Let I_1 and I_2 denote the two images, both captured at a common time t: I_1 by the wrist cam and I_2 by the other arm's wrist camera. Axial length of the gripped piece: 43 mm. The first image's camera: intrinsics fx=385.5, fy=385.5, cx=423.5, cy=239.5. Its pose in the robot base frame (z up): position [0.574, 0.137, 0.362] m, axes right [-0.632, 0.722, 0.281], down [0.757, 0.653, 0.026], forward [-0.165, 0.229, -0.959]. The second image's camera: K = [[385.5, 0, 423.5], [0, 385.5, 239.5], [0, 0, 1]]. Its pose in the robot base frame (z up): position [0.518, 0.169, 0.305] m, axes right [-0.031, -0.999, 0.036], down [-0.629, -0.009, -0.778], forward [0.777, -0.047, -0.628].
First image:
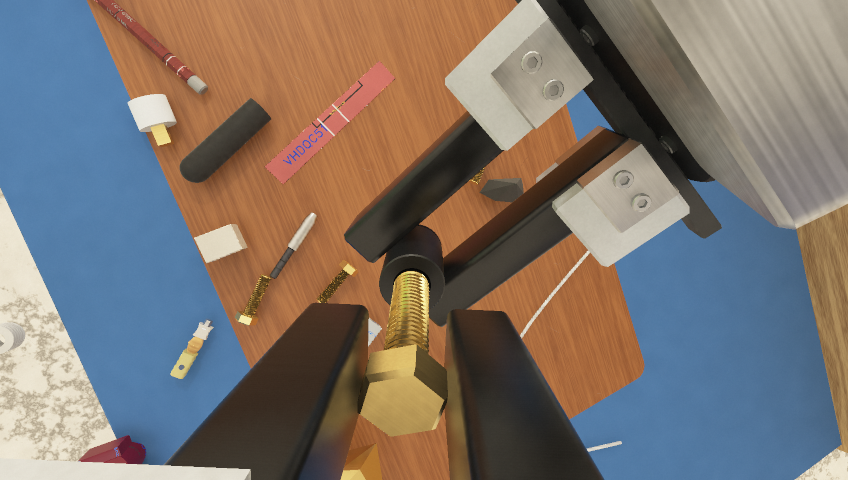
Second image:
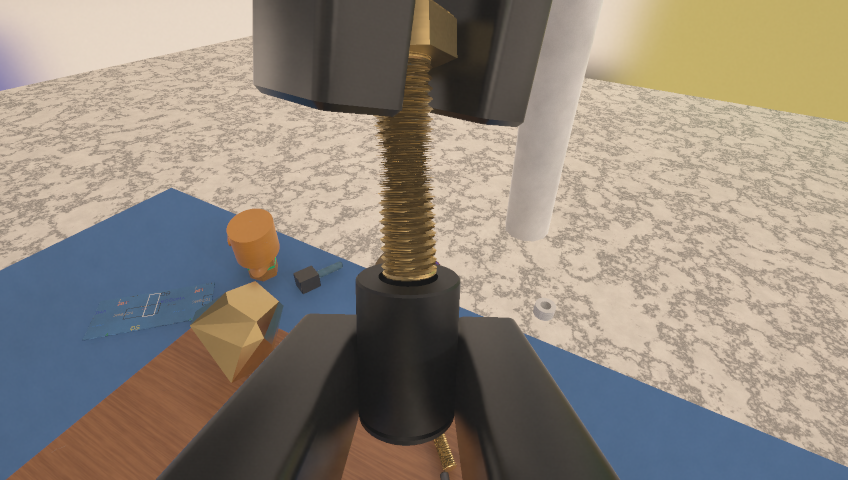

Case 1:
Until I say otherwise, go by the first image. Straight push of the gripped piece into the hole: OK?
Not yet. Swing the gripped piece's rear end 4 degrees toward the viewer, pivoting on its tip. Then guide it straight in.
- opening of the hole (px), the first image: (412, 285)
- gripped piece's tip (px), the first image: (411, 285)
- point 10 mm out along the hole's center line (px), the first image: (410, 303)
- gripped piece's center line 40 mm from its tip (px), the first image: (402, 396)
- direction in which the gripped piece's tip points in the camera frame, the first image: [0.01, -0.41, 0.91]
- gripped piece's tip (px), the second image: (409, 273)
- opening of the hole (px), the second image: (408, 275)
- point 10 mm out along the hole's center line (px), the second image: (408, 221)
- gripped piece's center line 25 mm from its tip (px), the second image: (404, 128)
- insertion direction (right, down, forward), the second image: [-0.02, 0.97, 0.24]
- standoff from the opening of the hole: 0 mm
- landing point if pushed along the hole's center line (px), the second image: (409, 276)
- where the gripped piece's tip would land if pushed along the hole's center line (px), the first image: (411, 284)
